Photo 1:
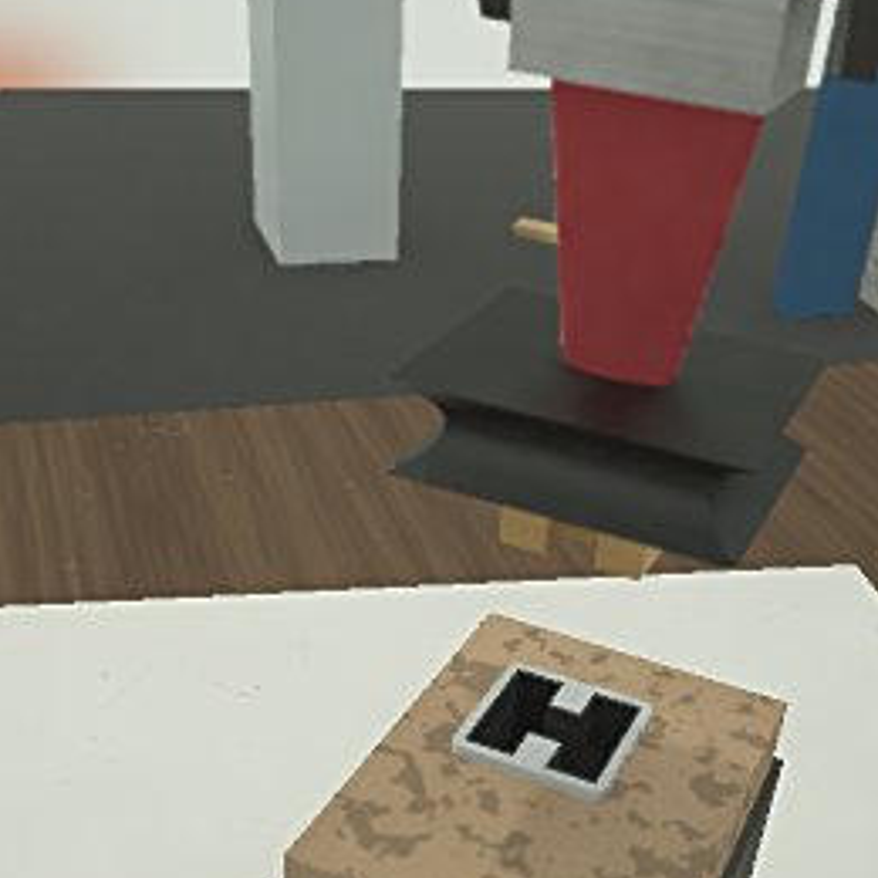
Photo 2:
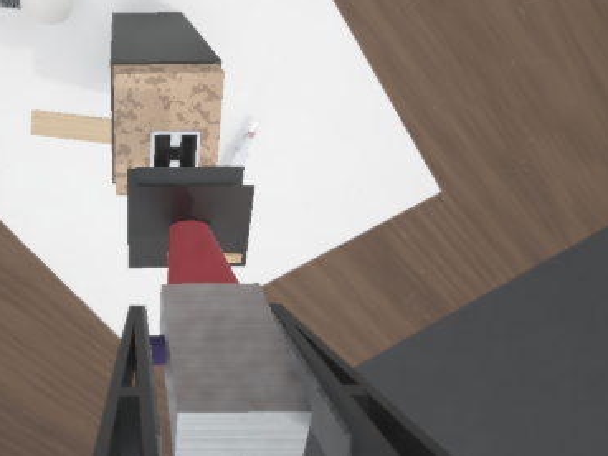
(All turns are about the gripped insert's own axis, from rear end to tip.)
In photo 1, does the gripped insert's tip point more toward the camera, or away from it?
away

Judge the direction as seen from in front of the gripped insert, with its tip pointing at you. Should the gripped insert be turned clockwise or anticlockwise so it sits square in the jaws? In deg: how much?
0.0 degrees

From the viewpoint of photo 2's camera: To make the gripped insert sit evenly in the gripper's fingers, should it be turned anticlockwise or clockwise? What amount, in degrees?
0.0 degrees
